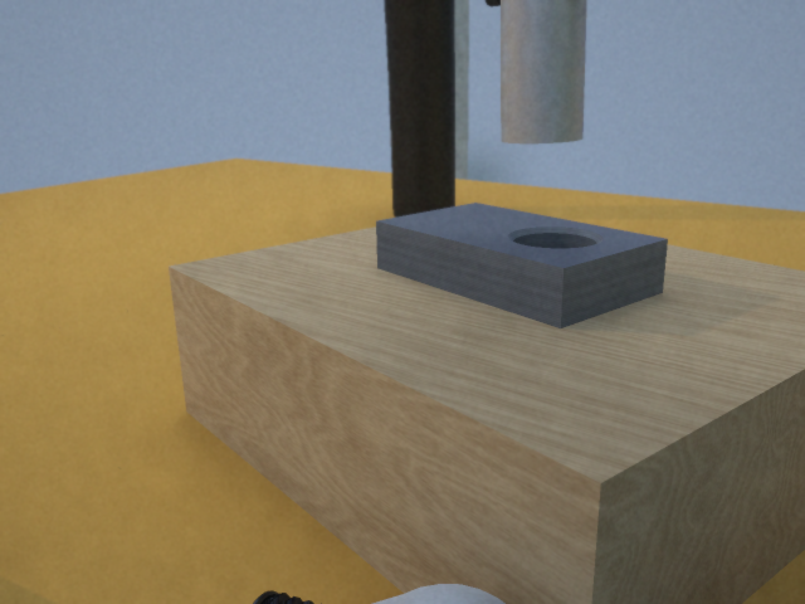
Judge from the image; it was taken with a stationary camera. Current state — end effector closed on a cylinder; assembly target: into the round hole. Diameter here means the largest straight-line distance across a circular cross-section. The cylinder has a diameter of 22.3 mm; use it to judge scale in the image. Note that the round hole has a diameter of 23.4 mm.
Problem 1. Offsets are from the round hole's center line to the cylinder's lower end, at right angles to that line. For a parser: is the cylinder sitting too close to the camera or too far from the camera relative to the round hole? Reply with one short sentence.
It is too far from the camera.
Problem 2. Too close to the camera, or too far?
Too far.
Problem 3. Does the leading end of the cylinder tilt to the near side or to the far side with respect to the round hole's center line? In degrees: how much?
Near side, 1 deg
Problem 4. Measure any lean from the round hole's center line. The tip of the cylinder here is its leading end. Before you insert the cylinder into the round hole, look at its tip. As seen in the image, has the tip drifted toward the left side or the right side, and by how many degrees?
The right side, 2 degrees
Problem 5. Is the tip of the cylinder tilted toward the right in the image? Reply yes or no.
yes
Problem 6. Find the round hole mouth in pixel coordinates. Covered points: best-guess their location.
(554,237)
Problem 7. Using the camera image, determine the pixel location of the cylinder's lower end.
(541,139)
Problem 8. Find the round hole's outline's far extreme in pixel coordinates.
(554,228)
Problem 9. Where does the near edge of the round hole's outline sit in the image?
(554,247)
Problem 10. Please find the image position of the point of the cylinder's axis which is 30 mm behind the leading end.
(542,23)
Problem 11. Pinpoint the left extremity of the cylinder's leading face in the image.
(501,140)
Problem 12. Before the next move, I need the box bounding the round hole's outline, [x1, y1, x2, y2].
[513, 228, 597, 247]
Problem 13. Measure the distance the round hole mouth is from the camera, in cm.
21.8 cm
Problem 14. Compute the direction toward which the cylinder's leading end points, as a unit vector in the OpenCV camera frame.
[0.05, 0.95, 0.30]
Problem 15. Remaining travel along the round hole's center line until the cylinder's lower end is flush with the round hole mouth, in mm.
26.8 mm
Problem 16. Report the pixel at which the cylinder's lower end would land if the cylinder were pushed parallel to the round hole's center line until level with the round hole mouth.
(537,234)
